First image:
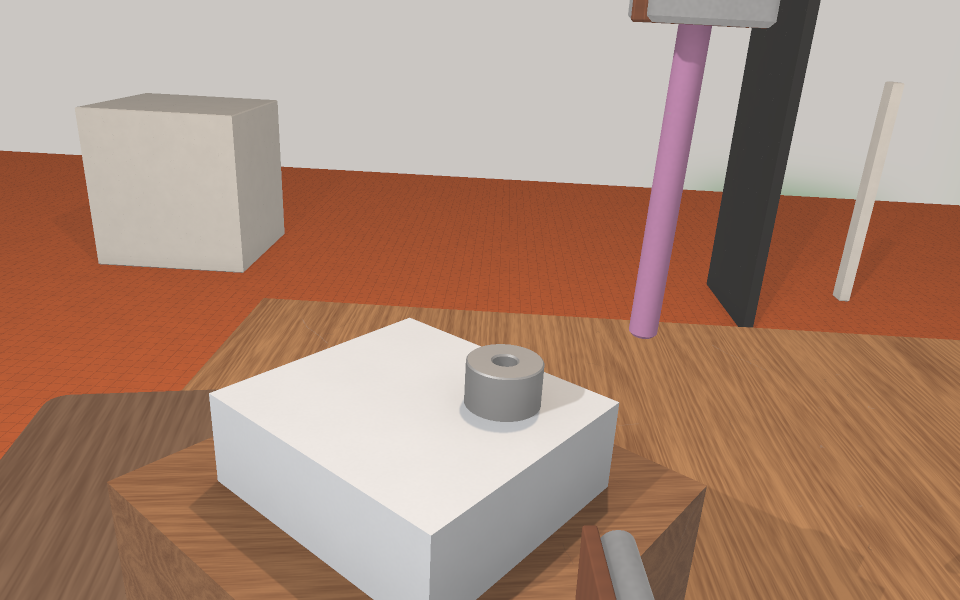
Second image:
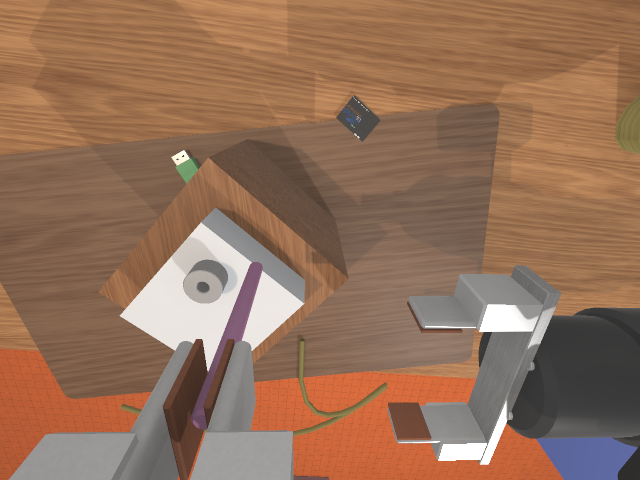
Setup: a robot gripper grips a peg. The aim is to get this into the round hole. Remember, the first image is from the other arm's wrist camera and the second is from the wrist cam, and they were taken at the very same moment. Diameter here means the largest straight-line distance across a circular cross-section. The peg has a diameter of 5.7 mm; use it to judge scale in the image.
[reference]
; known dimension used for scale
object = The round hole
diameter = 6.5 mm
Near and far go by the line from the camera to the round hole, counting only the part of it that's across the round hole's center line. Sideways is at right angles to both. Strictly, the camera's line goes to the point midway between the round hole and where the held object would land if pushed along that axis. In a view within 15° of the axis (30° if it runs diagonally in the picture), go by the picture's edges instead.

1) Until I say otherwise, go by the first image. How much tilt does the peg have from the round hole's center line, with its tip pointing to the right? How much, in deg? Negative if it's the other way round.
-1

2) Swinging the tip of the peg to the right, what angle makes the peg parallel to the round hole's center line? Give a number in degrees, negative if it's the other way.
1

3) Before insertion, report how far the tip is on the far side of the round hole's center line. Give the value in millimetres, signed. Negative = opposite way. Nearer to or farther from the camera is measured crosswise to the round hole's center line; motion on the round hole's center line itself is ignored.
-27.1

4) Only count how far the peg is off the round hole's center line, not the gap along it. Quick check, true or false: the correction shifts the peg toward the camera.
False

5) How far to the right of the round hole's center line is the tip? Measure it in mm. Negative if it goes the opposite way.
30.2

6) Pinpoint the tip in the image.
(642, 334)

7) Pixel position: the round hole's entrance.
(505, 360)

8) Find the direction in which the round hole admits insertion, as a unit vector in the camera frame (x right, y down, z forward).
[-0.05, 0.93, 0.37]

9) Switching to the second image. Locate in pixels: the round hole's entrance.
(202, 287)

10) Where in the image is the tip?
(256, 267)

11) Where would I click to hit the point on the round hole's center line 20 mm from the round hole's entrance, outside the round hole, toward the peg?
(188, 310)

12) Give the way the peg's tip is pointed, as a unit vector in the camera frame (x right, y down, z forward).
[-0.04, -0.37, 0.93]

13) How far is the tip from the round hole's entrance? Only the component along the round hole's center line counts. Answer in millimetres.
22.7 mm

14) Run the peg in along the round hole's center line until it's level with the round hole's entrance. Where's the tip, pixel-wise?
(263, 245)

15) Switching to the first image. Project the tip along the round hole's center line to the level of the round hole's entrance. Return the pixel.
(628, 430)

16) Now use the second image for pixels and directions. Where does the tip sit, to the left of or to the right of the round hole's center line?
right

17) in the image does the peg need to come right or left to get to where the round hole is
left

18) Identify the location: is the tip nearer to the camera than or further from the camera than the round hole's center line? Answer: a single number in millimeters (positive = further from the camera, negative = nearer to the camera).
-36.5

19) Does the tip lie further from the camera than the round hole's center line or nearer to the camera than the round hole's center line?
nearer
